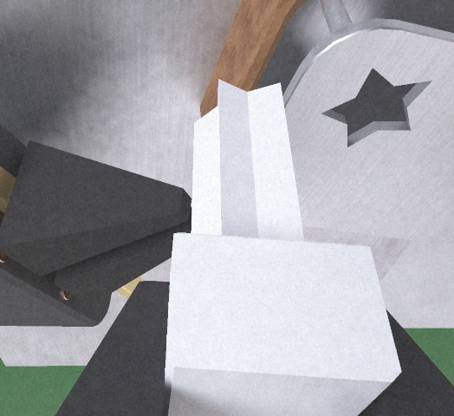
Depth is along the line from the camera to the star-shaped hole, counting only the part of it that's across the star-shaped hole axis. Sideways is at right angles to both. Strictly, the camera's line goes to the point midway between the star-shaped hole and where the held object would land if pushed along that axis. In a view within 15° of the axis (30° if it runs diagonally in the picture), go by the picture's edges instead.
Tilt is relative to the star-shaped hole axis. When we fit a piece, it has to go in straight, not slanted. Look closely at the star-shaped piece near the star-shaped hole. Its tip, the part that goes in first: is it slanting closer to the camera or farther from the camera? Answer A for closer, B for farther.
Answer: B

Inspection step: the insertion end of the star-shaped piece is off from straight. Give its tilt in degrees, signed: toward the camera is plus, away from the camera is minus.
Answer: -4°

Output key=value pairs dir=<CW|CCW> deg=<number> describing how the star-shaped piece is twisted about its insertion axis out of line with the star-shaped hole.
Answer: dir=CCW deg=12

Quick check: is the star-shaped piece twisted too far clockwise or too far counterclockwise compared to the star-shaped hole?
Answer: counterclockwise

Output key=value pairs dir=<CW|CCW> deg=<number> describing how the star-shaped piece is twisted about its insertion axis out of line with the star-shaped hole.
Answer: dir=CCW deg=12

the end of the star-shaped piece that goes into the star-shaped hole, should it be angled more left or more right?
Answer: left

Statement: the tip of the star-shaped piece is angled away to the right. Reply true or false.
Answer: true

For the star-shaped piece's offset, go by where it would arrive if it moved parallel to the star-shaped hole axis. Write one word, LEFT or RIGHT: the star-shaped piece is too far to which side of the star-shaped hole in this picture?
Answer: LEFT

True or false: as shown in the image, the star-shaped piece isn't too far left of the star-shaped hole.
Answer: False

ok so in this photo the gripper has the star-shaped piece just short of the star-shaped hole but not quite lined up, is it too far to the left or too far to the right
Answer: too far to the left

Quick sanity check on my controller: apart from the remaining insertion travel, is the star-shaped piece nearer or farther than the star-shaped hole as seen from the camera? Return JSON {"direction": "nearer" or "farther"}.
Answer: {"direction": "nearer"}
